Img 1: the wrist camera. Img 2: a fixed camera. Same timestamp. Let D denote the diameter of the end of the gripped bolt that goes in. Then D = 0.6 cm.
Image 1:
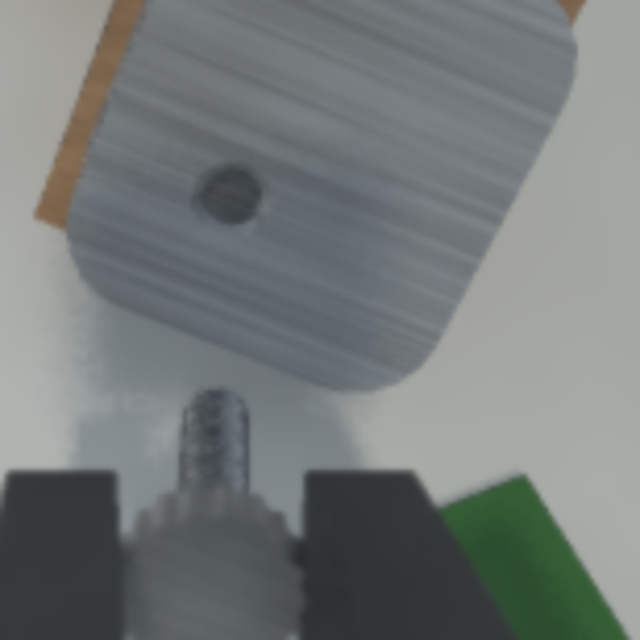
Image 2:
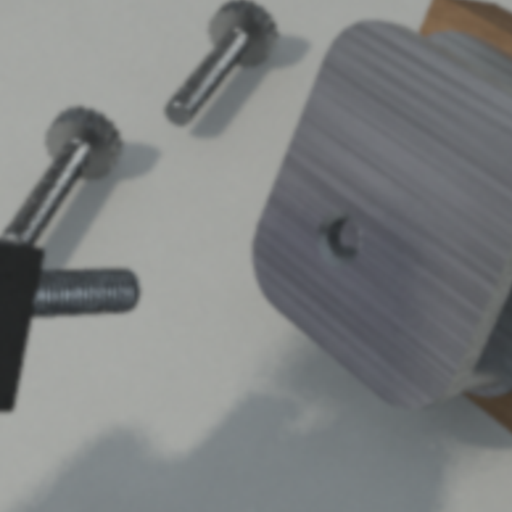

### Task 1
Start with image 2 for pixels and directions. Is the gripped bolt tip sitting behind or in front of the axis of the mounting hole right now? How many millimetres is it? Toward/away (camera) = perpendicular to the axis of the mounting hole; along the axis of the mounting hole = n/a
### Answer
1.7 mm behind
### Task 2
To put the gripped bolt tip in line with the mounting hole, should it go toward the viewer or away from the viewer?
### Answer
Toward
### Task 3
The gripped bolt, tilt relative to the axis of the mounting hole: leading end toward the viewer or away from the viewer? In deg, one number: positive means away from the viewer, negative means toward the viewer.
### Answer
1
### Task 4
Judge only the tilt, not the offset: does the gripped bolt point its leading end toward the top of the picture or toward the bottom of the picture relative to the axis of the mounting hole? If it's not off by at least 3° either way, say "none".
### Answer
none
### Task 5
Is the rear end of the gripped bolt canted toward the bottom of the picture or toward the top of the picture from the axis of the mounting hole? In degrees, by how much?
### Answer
0°
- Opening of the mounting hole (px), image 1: (231, 200)
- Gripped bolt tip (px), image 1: (215, 415)
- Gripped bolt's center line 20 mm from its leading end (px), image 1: (211, 520)
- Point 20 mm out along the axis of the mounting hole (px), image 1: (228, 267)
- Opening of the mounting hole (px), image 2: (338, 238)
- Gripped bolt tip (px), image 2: (127, 290)
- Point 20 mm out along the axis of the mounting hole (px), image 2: (245, 240)
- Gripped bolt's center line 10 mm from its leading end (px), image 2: (66, 292)
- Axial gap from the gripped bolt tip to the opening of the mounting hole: 40.5 mm
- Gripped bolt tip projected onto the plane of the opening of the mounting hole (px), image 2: (331, 279)
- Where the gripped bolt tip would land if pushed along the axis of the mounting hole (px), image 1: (224, 255)
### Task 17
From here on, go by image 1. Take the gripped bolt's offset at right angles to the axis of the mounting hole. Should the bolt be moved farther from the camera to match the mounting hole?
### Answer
No
